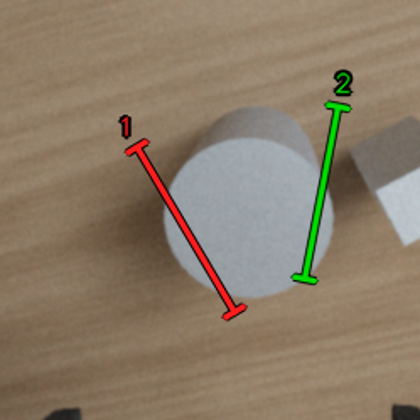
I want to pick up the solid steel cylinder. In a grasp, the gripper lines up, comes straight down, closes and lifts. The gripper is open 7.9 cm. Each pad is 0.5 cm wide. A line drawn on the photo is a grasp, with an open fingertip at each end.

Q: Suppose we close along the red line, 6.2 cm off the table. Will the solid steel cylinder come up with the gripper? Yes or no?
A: No
